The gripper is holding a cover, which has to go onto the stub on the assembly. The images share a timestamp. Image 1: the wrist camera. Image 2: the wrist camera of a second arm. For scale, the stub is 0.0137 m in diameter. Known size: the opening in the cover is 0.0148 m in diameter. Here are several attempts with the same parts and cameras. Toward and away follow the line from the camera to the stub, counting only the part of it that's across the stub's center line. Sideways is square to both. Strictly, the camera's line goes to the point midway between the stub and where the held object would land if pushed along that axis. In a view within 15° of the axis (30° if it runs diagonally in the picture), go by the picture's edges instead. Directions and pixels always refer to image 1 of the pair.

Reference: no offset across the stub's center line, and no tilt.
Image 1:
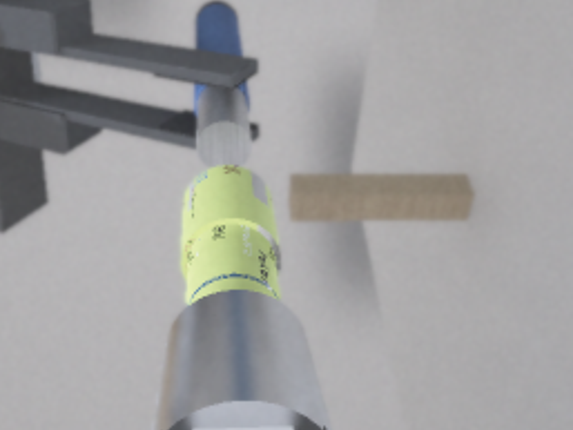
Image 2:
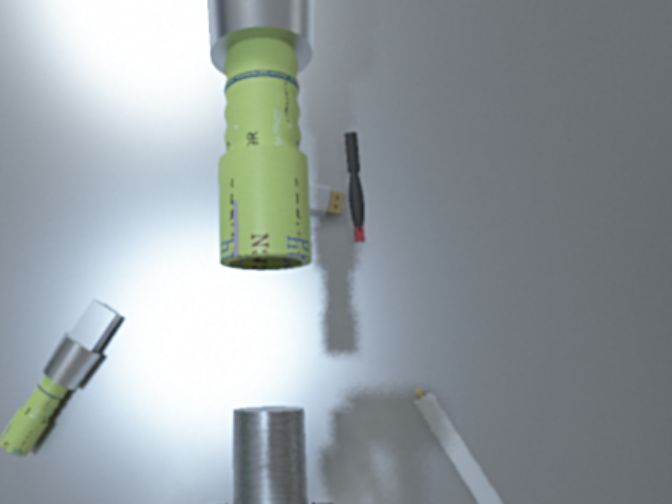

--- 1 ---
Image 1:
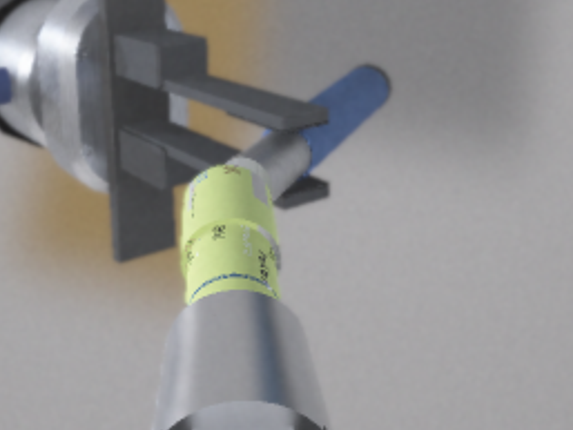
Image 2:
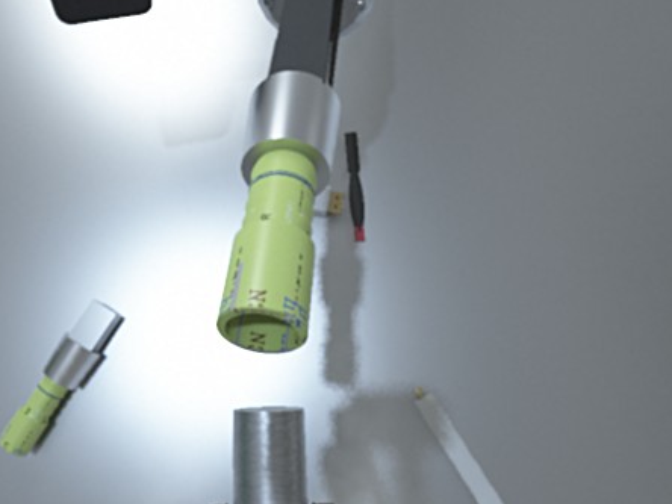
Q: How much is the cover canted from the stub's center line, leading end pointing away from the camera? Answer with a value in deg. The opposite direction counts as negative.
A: +14

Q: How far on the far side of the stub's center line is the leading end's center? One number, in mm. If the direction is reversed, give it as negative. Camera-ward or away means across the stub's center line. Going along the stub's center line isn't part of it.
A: -2.4
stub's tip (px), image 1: (245, 186)

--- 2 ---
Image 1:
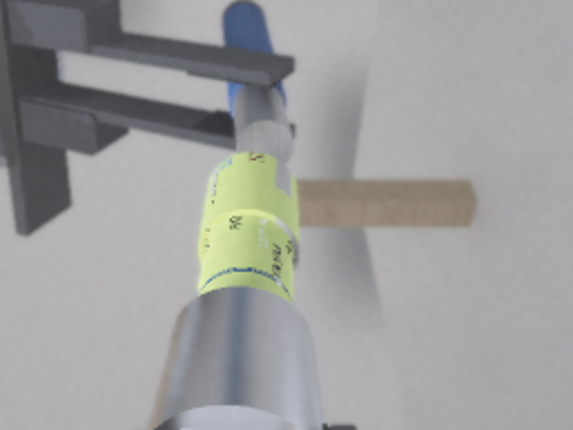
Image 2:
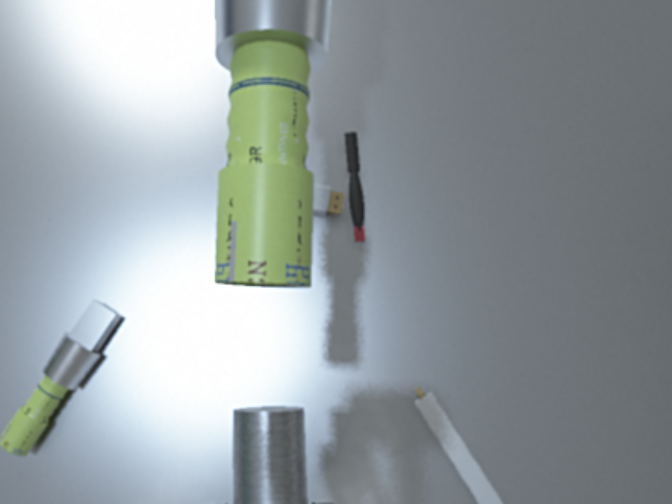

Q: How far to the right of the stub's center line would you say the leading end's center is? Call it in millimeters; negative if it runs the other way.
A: -4.2

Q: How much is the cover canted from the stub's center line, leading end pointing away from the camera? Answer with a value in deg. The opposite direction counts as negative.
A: -2

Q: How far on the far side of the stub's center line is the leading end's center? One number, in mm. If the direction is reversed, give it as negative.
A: -1.2
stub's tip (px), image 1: (265, 146)

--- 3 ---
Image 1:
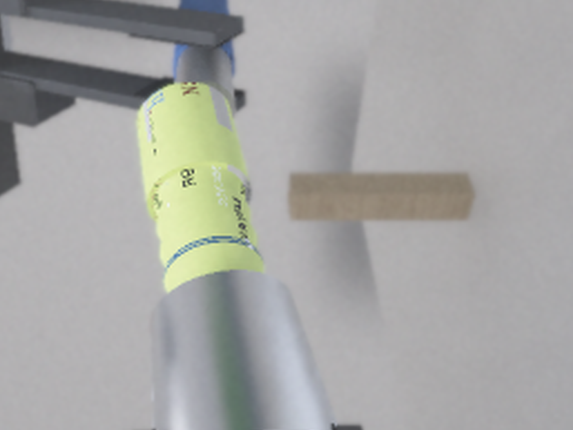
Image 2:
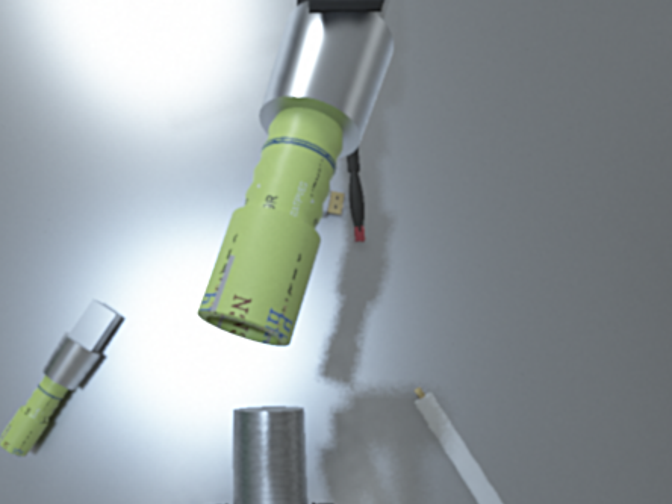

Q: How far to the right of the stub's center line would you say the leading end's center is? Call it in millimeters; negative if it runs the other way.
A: -4.2

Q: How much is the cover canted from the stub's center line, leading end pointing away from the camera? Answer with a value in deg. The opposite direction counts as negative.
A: -18

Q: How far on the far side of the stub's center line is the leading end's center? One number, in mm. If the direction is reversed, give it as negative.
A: -4.4
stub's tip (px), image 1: (204, 110)

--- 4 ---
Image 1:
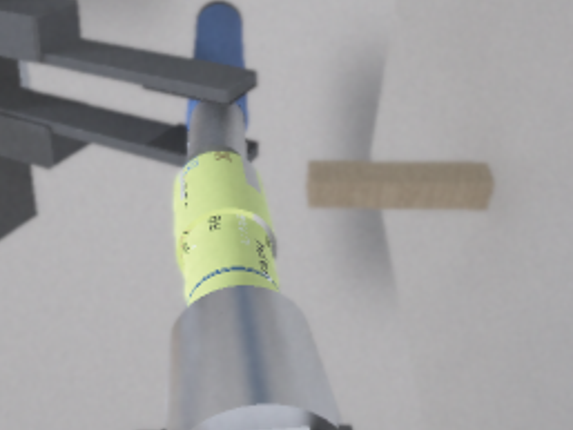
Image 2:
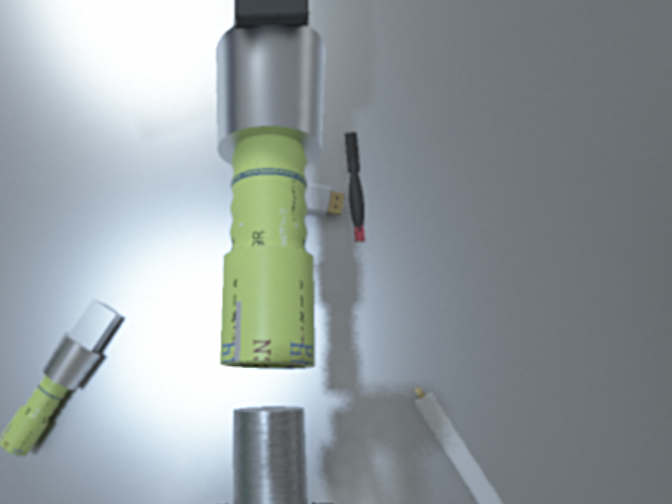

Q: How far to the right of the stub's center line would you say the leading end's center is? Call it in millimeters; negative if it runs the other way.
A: +0.5

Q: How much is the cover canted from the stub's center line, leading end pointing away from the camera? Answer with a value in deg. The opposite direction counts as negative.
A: -2

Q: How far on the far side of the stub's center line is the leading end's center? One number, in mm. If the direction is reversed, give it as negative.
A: -0.1
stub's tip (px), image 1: (216, 172)

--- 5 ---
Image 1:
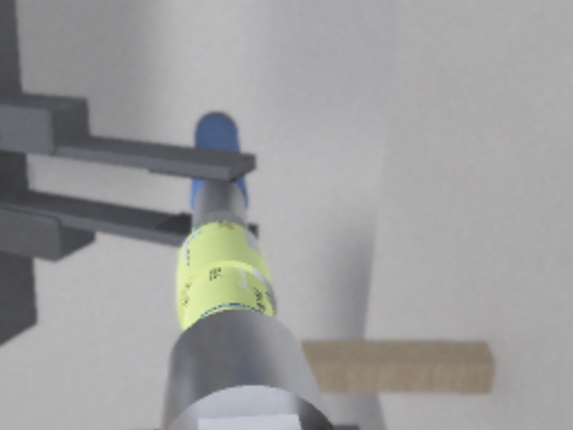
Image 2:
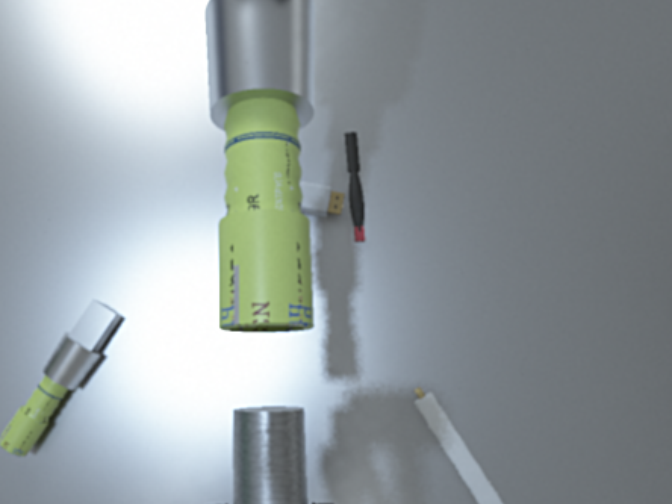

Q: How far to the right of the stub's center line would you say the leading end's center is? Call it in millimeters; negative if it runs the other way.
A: -0.2

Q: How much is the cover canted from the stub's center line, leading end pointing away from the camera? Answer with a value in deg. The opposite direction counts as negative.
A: 0

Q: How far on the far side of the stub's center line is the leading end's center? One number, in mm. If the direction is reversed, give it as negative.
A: -0.1
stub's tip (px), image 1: (220, 238)
